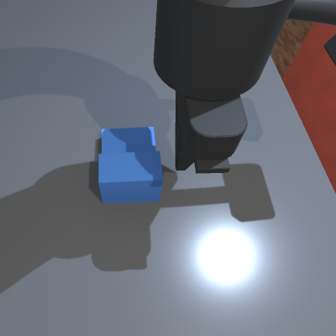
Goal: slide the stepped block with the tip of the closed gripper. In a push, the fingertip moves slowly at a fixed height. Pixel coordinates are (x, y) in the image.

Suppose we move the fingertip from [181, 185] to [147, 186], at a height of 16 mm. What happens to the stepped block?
It slides, and turns clockwise by about 10° (seen from above).

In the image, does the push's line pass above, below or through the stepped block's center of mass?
Below it

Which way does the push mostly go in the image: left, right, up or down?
left
